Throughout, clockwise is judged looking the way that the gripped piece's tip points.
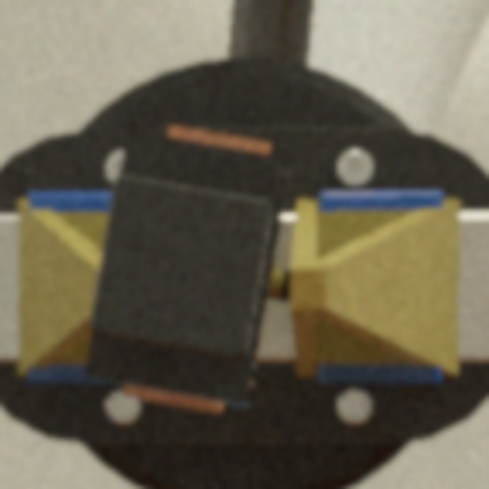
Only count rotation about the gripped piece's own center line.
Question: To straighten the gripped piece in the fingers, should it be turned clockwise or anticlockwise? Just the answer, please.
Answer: Clockwise
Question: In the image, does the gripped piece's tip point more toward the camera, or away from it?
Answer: Toward
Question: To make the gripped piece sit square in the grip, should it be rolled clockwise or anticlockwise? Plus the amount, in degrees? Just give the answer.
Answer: 10.2° clockwise
